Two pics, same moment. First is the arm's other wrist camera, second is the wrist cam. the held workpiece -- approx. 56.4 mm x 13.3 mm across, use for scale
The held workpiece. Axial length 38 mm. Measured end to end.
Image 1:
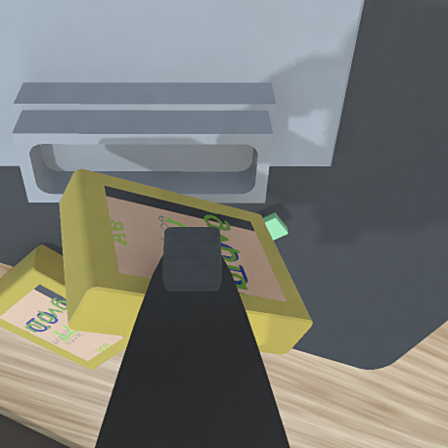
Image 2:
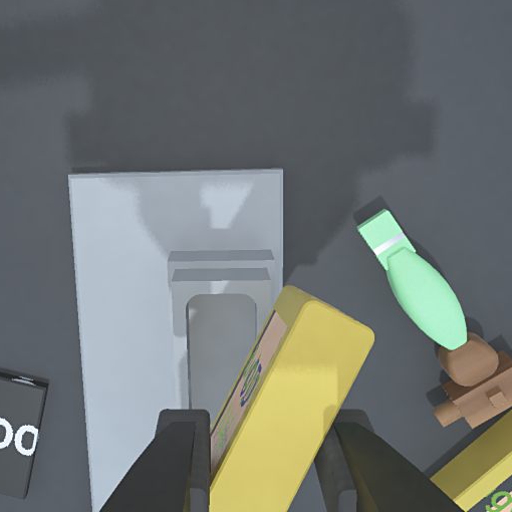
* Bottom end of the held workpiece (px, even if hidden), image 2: (256, 401)
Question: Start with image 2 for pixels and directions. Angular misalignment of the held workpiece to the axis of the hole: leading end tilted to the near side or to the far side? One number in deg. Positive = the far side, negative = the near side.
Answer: 13
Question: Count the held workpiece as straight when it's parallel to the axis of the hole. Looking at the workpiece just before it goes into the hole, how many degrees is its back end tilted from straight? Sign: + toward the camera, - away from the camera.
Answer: +13°
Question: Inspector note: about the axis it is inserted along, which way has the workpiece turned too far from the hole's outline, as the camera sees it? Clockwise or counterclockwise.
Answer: clockwise
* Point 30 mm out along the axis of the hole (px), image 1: (136, 252)
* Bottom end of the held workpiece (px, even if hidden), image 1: (167, 210)
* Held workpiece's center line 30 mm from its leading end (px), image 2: (264, 446)
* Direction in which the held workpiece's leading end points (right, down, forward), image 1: [-0.23, -0.61, 0.76]
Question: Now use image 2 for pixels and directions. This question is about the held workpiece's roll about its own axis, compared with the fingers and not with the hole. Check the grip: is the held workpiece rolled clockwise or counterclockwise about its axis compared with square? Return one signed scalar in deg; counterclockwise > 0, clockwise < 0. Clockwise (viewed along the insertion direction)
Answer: -28
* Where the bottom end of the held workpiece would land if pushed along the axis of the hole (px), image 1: (168, 192)
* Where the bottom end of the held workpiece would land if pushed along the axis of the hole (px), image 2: (254, 386)
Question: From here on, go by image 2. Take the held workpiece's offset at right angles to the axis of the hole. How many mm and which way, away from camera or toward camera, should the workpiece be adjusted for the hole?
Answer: 5.8 mm away from the camera.
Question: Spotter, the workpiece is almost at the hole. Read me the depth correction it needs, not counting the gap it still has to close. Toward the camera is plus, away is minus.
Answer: -5.8 mm
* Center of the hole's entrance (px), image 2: (223, 408)
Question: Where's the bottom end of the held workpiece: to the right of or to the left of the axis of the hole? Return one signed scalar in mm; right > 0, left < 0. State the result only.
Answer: 8.1
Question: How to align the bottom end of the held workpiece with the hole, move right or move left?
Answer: Left
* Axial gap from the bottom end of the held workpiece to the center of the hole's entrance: 7.5 mm
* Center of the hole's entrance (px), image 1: (144, 170)
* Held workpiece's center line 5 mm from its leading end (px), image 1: (170, 223)
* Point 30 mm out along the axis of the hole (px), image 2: (223, 484)
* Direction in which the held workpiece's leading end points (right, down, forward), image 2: [0.07, 0.03, 1.00]
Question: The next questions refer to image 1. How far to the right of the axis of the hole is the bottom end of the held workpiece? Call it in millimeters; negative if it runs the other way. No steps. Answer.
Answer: 6.9
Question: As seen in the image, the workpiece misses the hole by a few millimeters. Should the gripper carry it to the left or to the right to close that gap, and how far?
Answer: To the left, 6.9 mm
